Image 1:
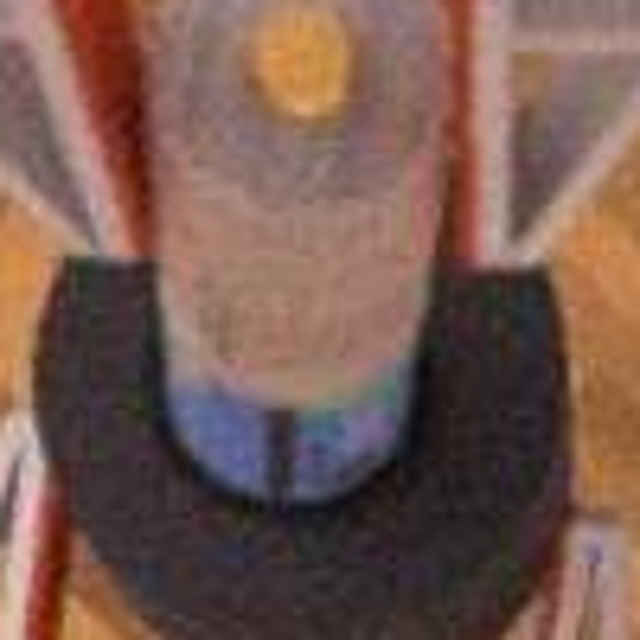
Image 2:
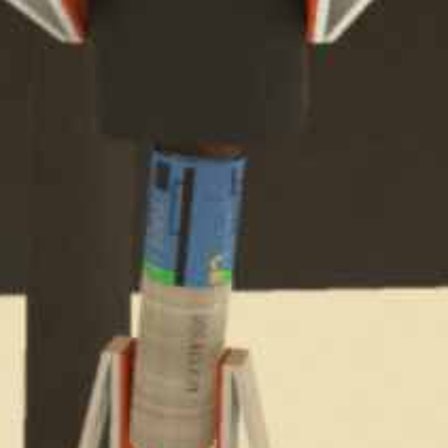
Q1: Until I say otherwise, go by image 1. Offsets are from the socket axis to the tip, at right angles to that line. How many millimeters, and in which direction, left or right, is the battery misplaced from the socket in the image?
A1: 0.8 mm, left
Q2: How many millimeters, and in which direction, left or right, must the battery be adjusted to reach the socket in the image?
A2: 0.8 mm, right
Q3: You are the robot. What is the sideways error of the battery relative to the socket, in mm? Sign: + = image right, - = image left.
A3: -0.8 mm
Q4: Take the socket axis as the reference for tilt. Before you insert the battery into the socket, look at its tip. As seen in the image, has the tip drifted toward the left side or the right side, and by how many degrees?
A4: The left side, 6.0 degrees
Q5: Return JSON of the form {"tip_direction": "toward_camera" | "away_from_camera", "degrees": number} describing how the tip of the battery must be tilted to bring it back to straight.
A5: {"tip_direction": "toward_camera", "degrees": 2.1}
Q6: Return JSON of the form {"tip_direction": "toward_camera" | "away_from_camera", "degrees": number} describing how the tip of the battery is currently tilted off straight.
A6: {"tip_direction": "away_from_camera", "degrees": 2.1}
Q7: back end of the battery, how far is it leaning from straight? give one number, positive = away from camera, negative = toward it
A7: -2.1°
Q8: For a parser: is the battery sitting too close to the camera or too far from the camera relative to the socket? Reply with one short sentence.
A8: It is too close to the camera.
